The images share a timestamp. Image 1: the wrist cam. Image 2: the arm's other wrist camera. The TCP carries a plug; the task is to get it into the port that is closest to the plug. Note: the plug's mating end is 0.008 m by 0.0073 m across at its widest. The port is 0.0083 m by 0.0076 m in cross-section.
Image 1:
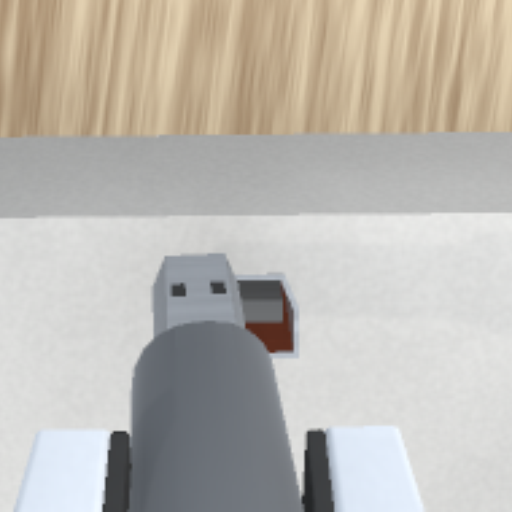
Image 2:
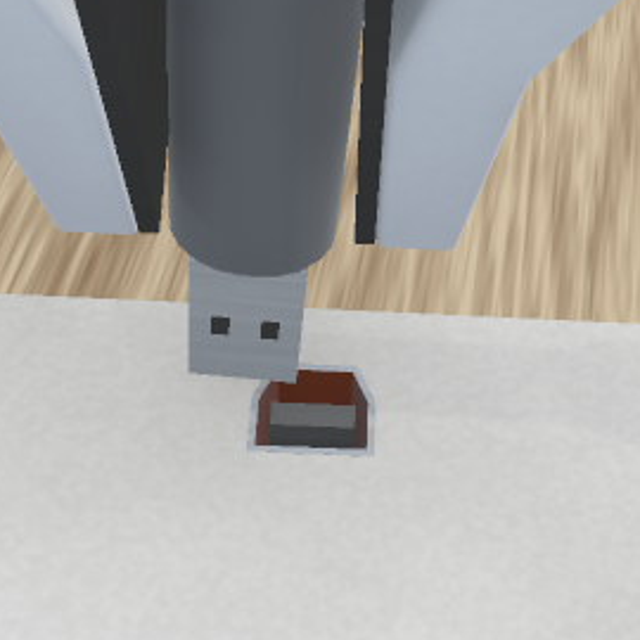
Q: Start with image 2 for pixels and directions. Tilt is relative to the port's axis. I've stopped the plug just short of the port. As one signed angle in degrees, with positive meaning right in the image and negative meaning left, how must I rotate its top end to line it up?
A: -4°

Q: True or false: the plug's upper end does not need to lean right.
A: true

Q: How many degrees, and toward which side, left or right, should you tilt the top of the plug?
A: 4 degrees, left

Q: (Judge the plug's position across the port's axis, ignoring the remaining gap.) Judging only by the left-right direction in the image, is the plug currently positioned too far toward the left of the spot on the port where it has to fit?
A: Yes

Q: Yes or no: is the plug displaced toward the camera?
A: No

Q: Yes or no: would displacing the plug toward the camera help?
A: Yes
